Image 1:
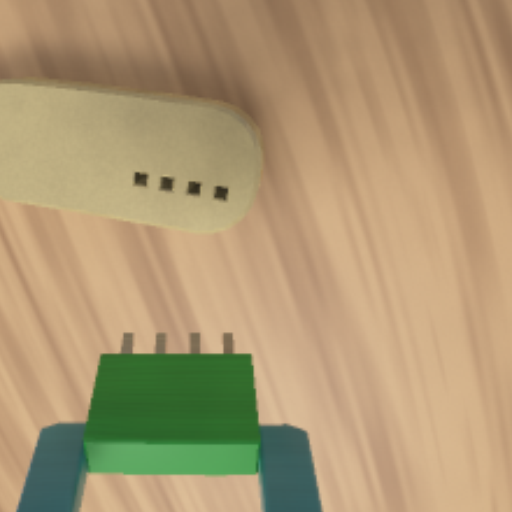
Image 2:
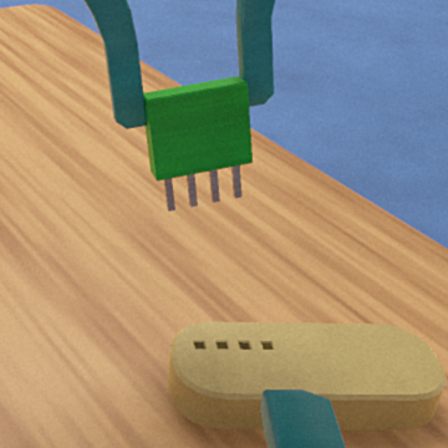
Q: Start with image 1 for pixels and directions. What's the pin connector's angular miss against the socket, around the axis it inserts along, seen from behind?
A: 7 degrees counterclockwise

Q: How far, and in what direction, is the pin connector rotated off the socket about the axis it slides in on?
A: 7 degrees counterclockwise

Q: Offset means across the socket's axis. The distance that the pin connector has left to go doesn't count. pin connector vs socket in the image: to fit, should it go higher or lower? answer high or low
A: high

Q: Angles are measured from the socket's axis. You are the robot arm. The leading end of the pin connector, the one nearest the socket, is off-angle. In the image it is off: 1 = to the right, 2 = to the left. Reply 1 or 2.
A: 2

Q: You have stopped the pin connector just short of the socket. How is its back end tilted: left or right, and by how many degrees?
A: Right, 9°

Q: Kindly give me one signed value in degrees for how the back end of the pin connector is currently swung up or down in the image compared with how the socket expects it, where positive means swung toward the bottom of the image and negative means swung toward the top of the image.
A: +10°

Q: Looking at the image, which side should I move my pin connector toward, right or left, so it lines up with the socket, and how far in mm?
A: Left, 4.6 mm
